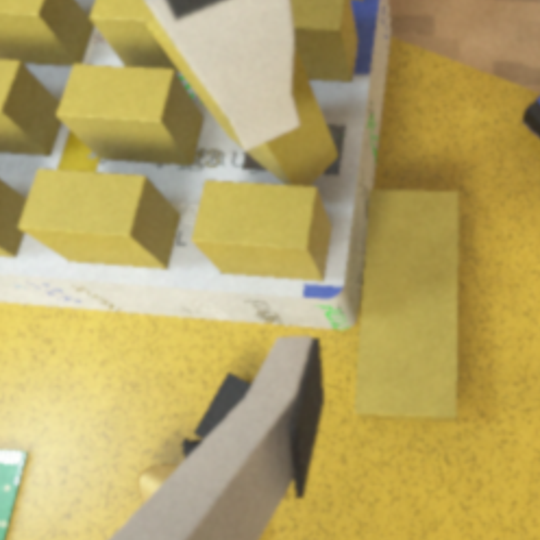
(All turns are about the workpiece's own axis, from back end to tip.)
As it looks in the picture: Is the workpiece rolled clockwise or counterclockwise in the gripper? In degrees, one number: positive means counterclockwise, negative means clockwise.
+22
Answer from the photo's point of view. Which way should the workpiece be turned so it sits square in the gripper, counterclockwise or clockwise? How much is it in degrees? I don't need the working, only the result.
22 degrees clockwise
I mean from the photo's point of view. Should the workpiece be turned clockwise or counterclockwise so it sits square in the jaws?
Clockwise
